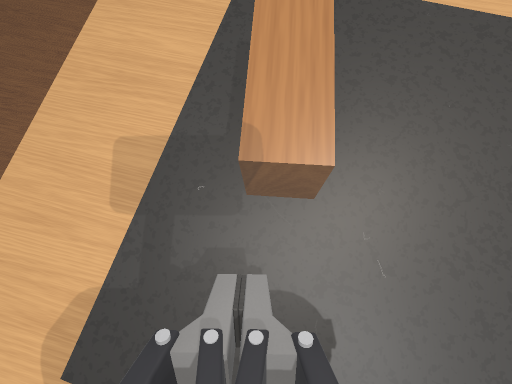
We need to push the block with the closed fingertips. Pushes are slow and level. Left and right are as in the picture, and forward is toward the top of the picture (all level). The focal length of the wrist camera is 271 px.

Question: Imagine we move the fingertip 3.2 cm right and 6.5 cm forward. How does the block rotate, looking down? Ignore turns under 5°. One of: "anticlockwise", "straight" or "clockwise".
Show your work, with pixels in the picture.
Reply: The push goes from (242, 292) to (309, 153).
In the picture, it goes mostly up.
The center of mass is at (286, 104). Projected to the push's height, it's at (288, 90).
The push's line passes right of the center of mass.
Pushing up, right of the center of mass, turns it counterclockwise.
Answer: anticlockwise

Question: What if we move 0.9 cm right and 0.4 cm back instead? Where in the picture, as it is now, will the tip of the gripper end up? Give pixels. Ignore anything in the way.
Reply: (263, 302)

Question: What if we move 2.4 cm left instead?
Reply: (187, 292)

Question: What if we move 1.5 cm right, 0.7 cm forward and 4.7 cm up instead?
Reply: (285, 275)

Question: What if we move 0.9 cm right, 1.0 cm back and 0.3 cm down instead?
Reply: (263, 317)

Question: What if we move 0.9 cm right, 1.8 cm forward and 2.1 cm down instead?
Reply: (263, 252)
